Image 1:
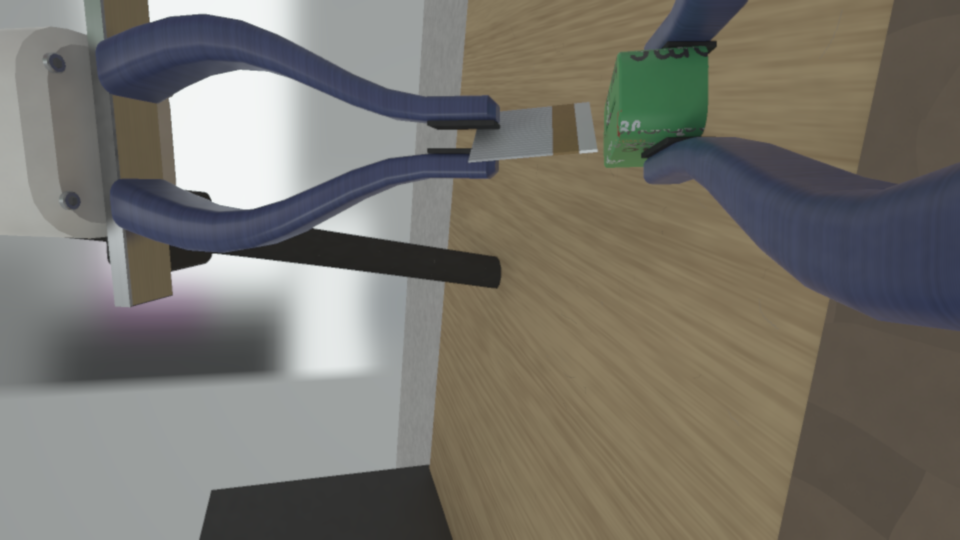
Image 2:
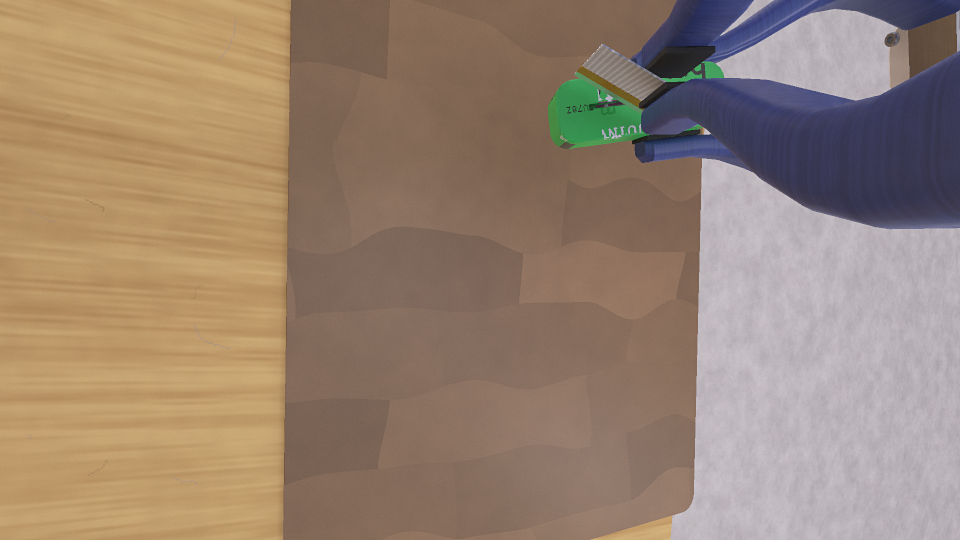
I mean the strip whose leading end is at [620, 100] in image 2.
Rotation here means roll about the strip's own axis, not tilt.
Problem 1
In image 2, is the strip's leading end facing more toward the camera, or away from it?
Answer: away
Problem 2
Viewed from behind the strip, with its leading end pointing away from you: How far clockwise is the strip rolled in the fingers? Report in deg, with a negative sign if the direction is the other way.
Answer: 29.4
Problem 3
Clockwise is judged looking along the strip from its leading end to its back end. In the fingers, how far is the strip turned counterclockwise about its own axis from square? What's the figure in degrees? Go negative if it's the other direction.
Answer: 29.4
